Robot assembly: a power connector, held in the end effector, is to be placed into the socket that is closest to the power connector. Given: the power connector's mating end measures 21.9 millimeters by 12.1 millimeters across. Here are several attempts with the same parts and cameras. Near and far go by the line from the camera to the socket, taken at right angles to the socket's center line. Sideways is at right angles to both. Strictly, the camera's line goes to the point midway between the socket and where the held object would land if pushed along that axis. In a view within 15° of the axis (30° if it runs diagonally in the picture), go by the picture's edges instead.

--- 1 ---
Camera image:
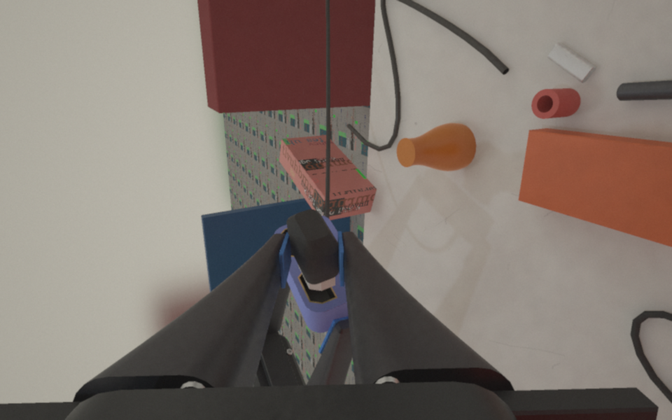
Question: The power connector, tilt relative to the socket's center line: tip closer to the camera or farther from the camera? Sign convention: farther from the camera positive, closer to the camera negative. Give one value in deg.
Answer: 0.0

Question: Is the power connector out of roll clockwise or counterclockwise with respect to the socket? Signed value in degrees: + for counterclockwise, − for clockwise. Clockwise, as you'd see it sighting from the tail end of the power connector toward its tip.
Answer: 0.0

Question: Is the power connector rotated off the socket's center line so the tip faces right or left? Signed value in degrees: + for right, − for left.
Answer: 0.0
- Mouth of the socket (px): (315, 284)
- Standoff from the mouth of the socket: 10.2 mm

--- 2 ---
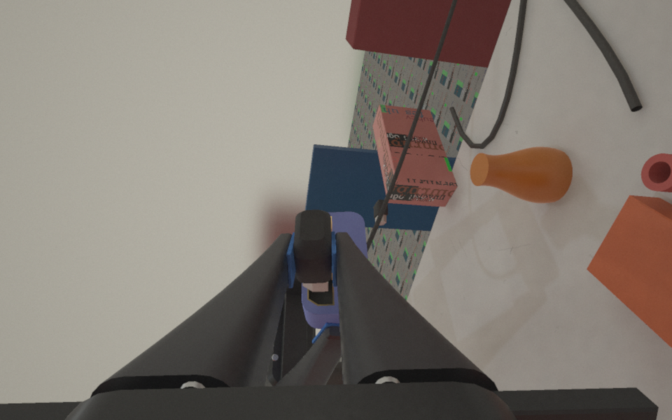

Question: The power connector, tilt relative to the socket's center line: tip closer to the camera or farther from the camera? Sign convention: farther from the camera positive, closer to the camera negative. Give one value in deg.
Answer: -7.5

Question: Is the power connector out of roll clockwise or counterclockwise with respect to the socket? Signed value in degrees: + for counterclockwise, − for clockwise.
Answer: 0.0

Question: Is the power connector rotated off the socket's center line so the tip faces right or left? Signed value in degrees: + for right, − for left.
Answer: -2.5
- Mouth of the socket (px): (320, 284)
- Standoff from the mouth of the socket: 11.9 mm

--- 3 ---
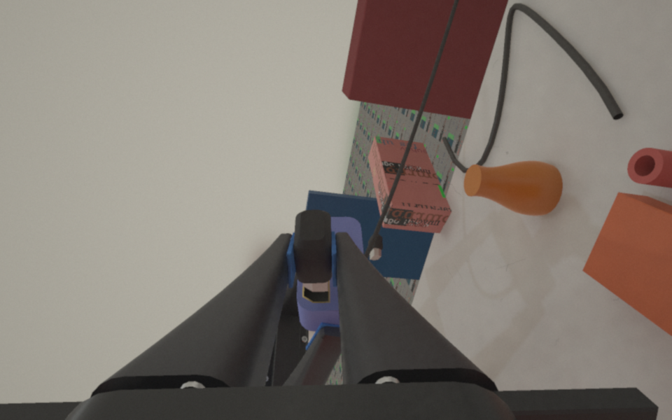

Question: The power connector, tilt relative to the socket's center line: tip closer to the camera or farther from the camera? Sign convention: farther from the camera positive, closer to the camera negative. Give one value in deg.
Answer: 0.0

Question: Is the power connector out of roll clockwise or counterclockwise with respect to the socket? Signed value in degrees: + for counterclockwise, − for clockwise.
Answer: 0.0

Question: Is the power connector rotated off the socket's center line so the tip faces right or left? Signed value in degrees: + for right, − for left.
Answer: 0.0
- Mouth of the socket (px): (316, 282)
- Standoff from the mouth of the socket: 8.6 mm

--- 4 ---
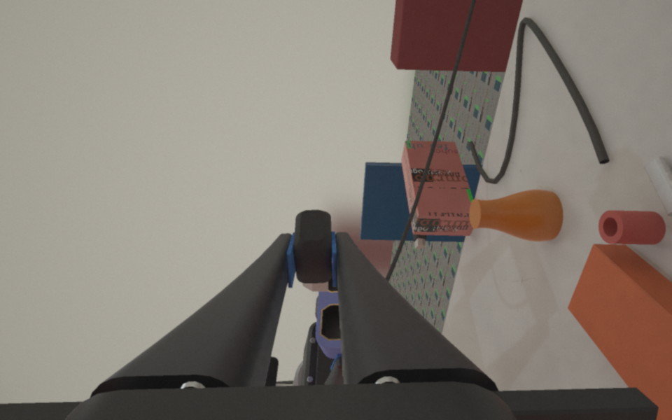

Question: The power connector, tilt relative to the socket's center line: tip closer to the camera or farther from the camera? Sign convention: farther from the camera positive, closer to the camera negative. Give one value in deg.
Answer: -1.1

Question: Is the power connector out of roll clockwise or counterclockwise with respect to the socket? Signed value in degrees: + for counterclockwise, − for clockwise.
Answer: +3.5

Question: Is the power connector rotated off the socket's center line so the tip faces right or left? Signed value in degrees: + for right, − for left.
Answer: -11.6
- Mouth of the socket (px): (331, 321)
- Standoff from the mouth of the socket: 64.2 mm

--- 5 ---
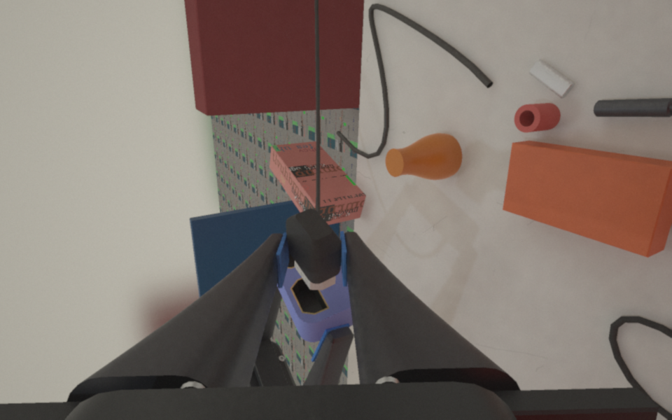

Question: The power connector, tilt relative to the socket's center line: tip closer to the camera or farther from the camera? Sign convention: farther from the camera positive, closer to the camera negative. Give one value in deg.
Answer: -0.9

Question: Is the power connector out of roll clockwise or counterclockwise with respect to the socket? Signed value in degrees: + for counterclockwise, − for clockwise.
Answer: +6.3

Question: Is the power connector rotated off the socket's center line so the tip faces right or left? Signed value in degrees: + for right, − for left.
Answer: -2.4
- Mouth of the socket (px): (308, 295)
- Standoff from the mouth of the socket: 18.7 mm

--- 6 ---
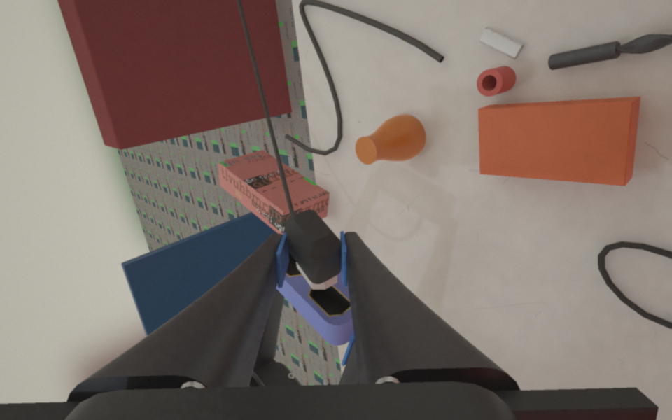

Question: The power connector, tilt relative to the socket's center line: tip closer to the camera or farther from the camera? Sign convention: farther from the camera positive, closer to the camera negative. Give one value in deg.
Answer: +1.2

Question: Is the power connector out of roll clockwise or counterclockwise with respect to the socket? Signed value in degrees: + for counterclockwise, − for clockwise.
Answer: -9.2

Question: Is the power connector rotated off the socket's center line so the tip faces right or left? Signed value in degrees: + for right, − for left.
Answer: -0.8
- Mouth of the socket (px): (328, 298)
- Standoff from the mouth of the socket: 11.0 mm

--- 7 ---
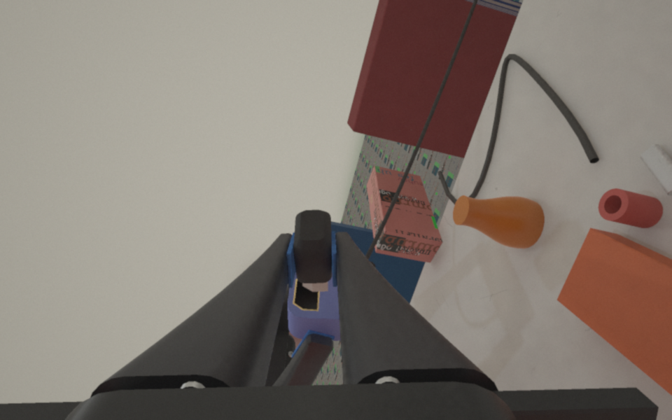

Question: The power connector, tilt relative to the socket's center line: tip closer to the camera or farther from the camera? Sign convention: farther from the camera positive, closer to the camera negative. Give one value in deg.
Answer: +4.4

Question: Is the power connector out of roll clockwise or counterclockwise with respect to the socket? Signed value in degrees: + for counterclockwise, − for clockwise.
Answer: +2.9

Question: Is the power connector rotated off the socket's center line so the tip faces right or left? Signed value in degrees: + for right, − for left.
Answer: +3.6
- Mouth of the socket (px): (307, 291)
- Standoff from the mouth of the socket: 22.3 mm

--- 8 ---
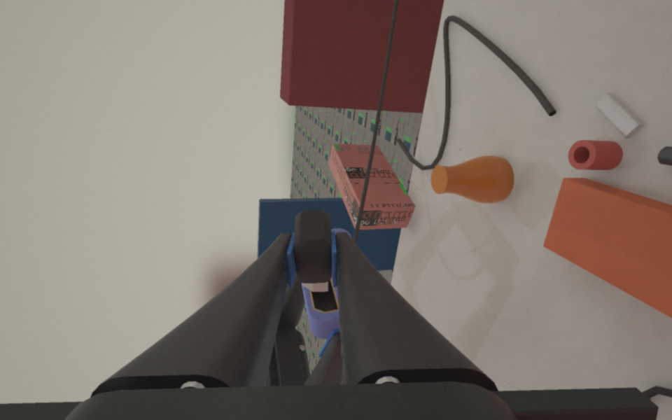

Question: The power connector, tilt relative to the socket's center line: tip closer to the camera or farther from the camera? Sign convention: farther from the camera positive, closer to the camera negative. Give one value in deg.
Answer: 0.0

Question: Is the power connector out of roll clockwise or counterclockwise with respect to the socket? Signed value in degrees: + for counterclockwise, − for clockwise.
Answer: -11.2

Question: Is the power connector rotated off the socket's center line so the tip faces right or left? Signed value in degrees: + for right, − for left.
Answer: 0.0
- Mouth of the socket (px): (322, 294)
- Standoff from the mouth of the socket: 27.2 mm
